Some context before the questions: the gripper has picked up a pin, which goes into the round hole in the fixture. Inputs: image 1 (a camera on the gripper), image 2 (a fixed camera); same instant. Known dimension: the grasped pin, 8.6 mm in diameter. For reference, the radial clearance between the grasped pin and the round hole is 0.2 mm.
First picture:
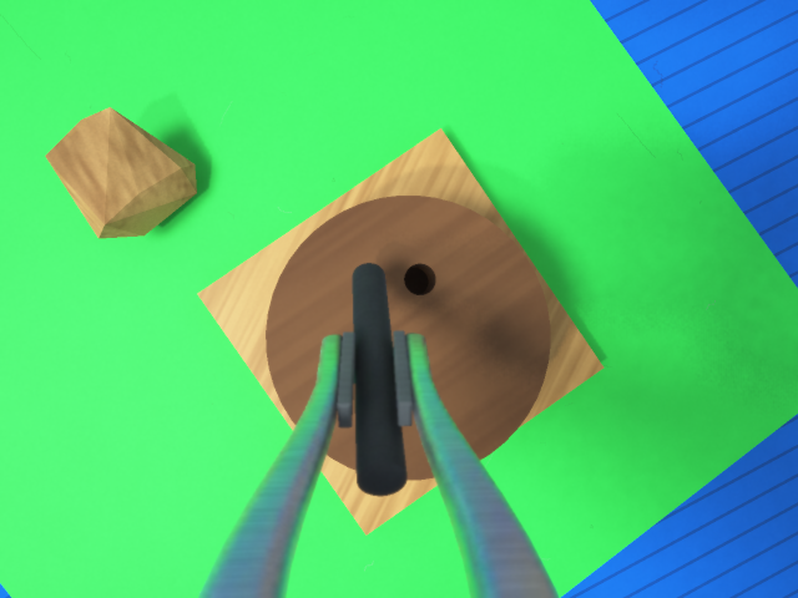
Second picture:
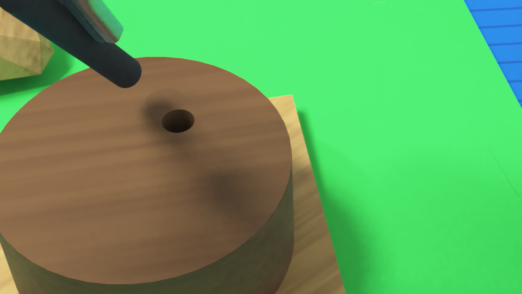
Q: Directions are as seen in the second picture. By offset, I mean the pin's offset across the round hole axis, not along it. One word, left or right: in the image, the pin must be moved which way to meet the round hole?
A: right
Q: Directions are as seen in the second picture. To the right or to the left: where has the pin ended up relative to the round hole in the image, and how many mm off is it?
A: To the left, 11.5 mm
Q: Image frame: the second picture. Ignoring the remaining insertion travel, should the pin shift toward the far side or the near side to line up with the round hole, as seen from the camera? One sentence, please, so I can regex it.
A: It should shift toward the near side.
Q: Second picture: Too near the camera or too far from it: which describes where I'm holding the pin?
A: Too far from it.
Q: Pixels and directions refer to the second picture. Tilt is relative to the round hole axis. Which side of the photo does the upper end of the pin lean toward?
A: The left.
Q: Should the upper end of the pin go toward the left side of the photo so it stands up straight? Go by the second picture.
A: No
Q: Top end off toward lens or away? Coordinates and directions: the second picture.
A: toward
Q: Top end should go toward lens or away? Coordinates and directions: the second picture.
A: away
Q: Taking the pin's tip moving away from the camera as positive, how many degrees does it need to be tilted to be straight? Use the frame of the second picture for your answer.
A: -30°
